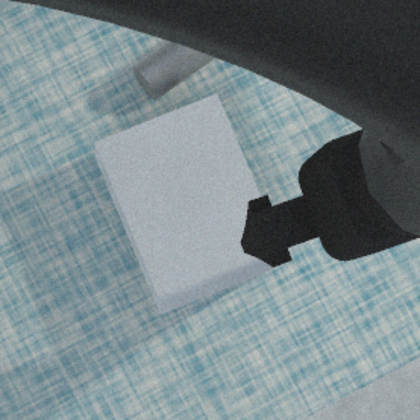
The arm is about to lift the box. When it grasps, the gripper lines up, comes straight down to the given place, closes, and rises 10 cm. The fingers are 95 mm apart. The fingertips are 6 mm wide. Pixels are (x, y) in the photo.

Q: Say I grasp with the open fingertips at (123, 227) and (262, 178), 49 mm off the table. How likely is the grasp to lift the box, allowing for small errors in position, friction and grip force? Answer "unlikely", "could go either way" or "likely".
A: could go either way
